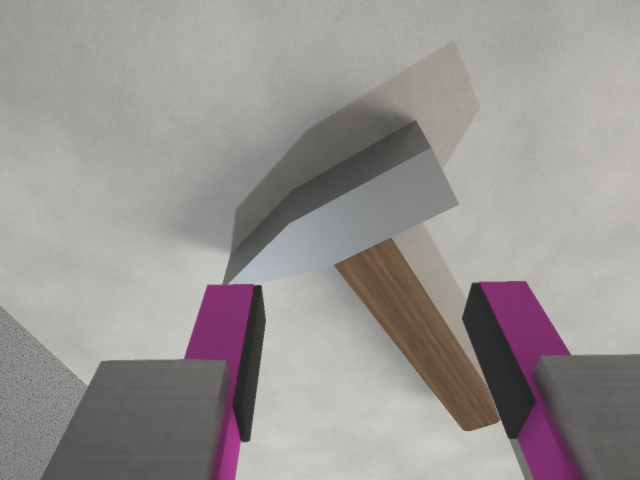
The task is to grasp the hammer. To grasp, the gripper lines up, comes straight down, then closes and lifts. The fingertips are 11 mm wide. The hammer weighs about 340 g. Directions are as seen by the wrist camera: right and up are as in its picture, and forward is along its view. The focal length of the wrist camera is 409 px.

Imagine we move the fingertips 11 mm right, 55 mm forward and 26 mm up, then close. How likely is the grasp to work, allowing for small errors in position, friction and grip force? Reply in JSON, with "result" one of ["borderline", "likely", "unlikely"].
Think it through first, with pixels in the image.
Open fingertips: [317, 205] and [442, 204]
Their height above the table: 13 mm
Way in: a finger hits the hammer at [315, 227].
Answer: {"result": "unlikely"}
